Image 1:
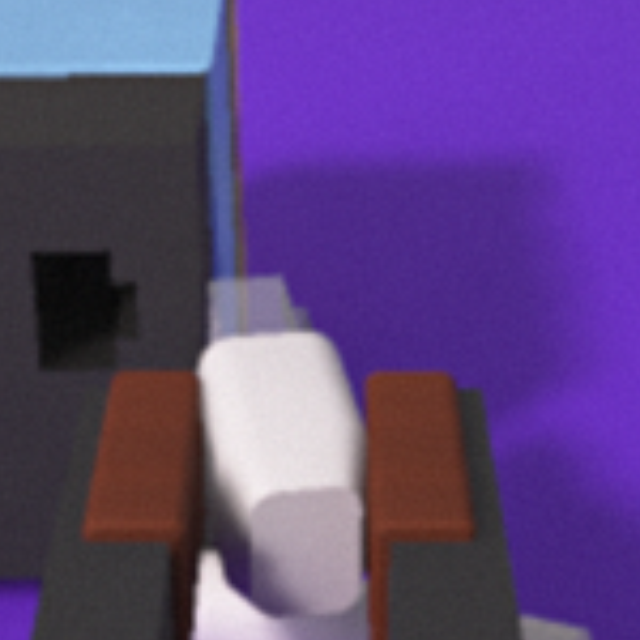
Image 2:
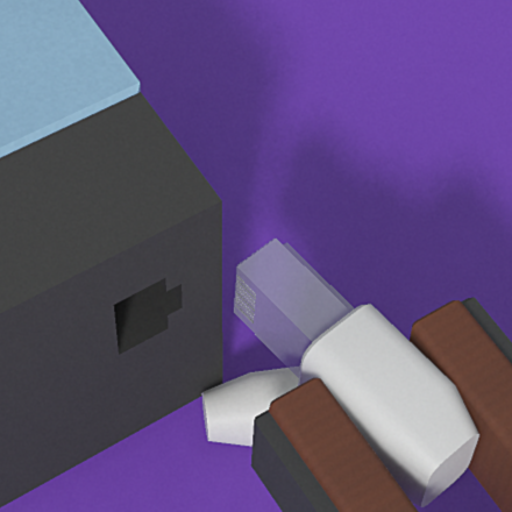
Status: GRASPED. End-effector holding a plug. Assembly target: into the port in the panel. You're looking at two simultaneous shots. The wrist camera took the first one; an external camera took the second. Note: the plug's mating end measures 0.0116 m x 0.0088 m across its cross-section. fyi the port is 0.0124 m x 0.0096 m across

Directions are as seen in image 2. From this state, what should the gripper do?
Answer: Tilt the plug's rear end 8° left and 5° to the near side, pivoting on its leading end. Move the plug 0.0147 m left and 0.0066 m to the near side. Then slide it straight in.
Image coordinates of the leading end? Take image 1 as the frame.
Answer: (245, 332)
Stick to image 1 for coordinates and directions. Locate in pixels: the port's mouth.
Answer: (74, 311)
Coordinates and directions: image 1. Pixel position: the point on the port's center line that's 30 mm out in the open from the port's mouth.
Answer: (33, 476)
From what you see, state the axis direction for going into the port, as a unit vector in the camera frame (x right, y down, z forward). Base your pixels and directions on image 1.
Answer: [0.00, -0.39, 0.92]
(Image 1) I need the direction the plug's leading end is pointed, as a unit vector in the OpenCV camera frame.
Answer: [-0.16, -0.41, 0.90]
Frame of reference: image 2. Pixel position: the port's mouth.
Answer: (141, 316)
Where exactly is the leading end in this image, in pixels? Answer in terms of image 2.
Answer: (253, 274)
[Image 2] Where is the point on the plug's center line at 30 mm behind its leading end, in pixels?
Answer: (414, 435)
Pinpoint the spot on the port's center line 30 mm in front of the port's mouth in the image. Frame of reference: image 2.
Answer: (269, 505)
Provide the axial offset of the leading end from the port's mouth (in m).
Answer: 0.0011 m
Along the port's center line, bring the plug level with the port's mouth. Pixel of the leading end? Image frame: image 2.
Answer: (248, 268)
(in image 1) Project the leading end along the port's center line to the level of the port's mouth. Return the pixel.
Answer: (246, 327)
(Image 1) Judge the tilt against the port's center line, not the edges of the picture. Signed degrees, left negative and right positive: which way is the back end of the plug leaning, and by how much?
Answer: +9°
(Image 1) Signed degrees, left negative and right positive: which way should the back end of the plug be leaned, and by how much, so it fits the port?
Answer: -9°
